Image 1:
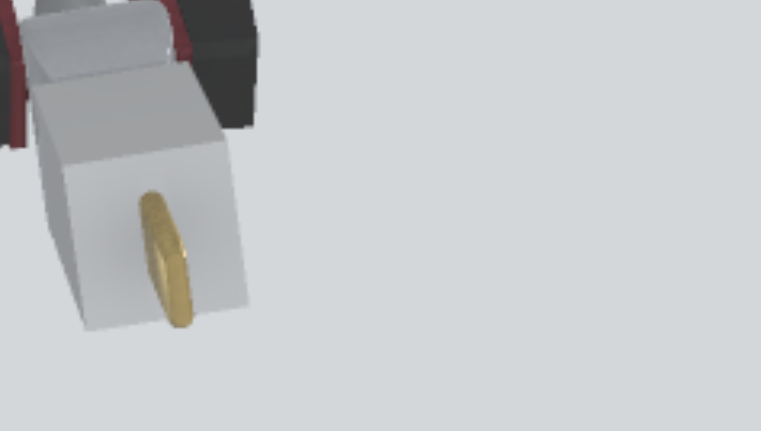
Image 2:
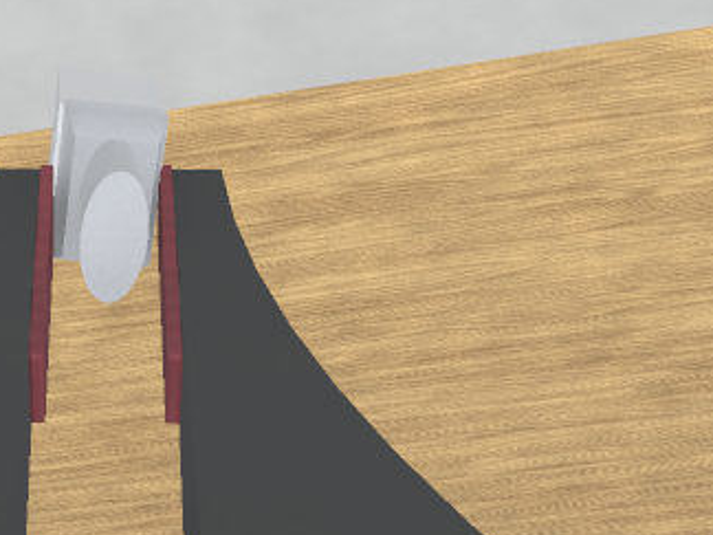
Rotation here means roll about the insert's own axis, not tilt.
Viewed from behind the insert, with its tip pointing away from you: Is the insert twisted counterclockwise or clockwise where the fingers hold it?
Clockwise
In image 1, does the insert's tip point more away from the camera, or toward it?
Toward
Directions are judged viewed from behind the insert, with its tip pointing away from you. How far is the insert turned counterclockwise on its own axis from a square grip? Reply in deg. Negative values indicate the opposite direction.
-6
